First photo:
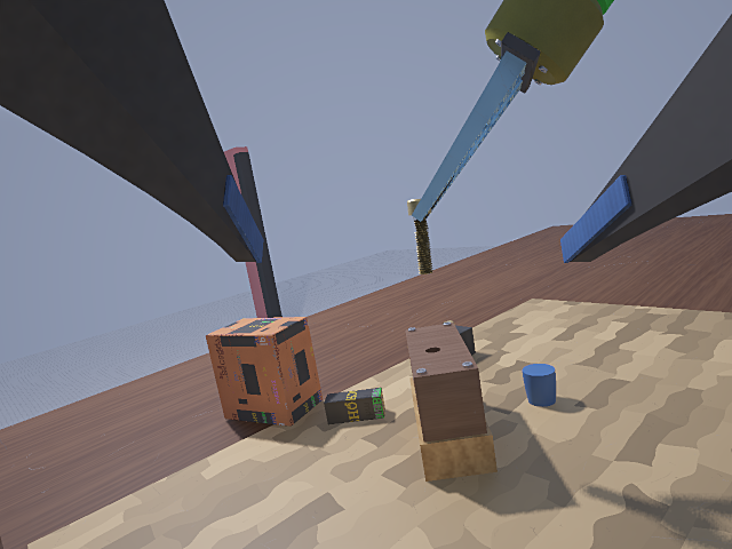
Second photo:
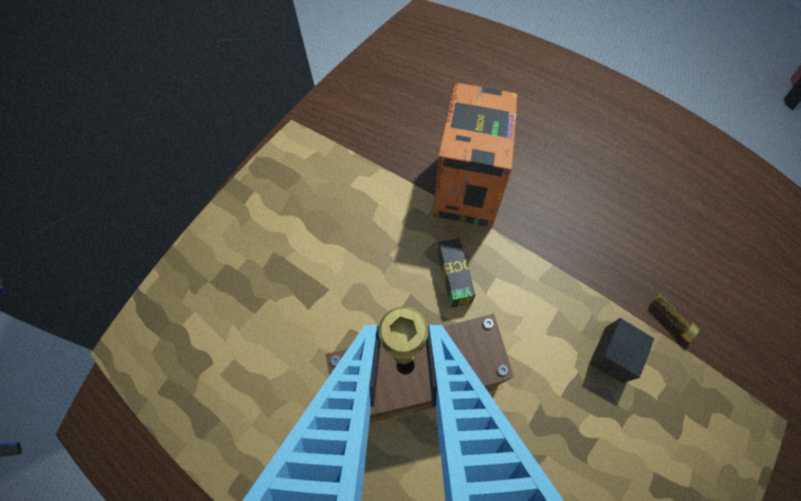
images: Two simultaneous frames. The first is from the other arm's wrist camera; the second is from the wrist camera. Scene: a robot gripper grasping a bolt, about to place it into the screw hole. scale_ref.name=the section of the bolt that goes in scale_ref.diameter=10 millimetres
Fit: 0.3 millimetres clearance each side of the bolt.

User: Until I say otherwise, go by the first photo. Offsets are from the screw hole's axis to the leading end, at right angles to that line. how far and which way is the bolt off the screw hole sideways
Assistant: 3.0 mm right
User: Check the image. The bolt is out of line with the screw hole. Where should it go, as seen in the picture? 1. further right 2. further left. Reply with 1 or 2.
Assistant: 2
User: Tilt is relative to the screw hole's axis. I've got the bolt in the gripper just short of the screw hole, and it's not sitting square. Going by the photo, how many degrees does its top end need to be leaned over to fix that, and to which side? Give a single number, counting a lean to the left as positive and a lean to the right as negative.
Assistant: 3°
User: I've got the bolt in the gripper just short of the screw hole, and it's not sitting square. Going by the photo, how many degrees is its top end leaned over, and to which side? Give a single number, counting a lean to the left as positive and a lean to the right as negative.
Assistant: -3°
